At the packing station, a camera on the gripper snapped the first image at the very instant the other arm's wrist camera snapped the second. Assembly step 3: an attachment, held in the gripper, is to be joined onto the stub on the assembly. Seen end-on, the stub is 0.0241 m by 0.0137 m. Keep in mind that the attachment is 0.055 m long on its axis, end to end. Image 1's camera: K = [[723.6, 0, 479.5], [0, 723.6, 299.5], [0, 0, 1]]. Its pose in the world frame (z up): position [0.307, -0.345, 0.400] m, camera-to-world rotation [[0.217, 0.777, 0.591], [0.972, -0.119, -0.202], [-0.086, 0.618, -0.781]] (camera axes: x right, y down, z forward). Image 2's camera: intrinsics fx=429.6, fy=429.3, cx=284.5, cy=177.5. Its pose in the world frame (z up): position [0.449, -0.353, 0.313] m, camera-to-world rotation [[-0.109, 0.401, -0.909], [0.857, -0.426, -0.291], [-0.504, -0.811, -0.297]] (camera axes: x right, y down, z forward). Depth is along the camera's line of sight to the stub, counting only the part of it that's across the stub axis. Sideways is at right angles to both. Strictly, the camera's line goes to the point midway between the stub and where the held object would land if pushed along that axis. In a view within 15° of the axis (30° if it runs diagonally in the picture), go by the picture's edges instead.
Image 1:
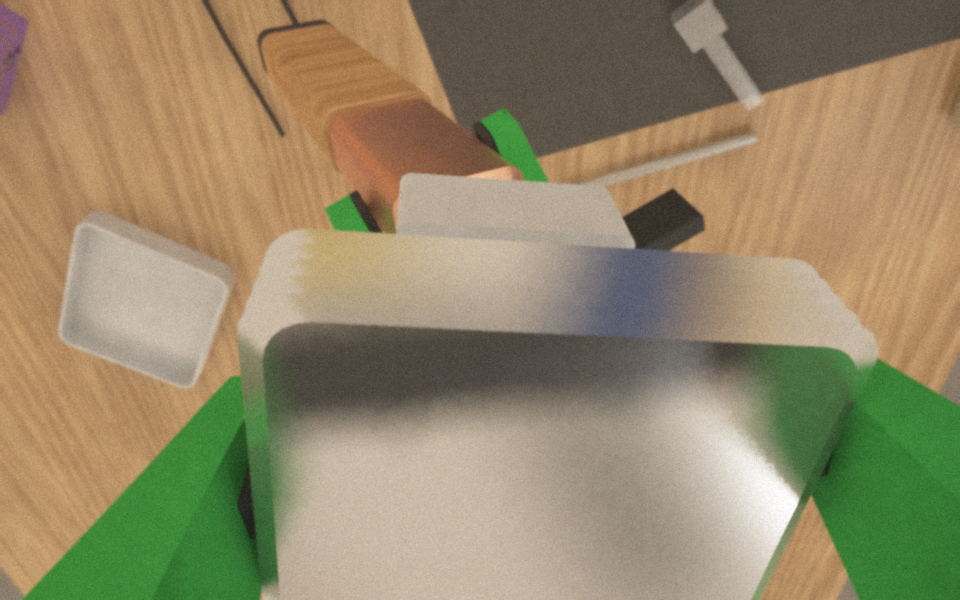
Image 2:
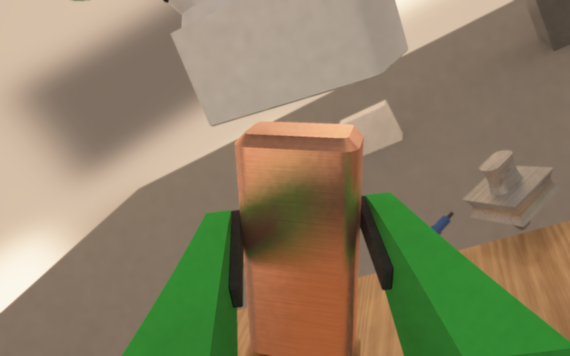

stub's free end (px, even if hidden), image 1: (466, 219)
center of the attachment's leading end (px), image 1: (499, 243)
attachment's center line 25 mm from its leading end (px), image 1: (514, 330)
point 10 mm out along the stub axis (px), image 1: (489, 243)
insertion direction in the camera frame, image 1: [-0.38, -0.46, 0.80]
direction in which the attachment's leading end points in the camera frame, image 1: [-0.06, -0.54, 0.84]
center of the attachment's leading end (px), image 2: (309, 88)
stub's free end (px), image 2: (299, 129)
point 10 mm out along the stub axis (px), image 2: (298, 76)
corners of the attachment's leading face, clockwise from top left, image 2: (206, 128), (264, 96), (410, 48), (380, 76)
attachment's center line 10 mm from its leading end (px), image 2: (290, 34)
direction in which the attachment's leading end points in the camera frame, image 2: [0.35, 0.90, 0.28]
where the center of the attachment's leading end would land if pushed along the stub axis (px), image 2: (309, 131)
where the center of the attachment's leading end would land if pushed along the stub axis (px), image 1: (480, 224)
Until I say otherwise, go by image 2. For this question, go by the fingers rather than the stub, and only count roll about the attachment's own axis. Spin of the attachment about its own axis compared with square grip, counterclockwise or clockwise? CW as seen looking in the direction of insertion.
clockwise
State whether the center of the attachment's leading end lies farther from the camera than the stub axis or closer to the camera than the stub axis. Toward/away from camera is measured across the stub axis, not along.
closer
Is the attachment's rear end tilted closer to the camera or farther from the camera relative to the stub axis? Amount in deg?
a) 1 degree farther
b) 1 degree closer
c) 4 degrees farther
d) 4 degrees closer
c
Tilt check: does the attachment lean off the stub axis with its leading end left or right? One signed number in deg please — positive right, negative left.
19
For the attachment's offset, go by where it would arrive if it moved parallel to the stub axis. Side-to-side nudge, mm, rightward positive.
-2 mm
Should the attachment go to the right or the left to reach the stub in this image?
The left
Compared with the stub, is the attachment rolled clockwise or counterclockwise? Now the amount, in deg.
11 degrees clockwise
